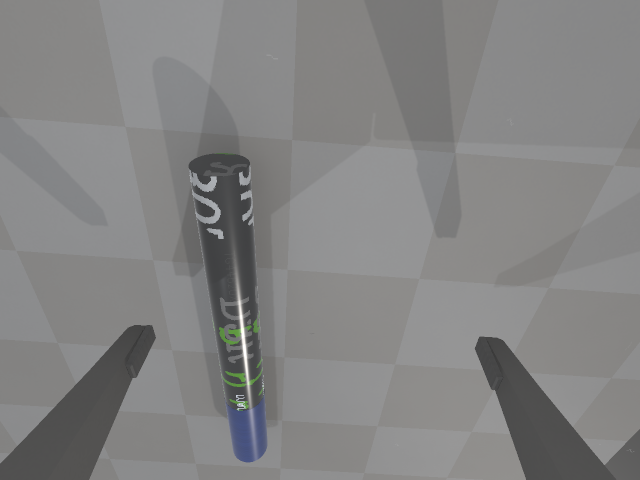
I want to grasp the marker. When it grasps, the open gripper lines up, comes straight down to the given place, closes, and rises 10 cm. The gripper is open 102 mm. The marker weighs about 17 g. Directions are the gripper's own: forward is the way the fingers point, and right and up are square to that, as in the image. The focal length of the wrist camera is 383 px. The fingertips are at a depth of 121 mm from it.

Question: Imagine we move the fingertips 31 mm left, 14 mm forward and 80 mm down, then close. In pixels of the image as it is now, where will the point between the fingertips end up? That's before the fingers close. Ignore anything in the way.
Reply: [245, 430]

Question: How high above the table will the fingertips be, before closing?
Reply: 6 mm

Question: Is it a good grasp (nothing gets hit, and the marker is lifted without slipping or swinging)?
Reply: Yes

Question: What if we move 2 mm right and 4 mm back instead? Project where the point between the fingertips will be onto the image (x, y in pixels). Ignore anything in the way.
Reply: [320, 345]
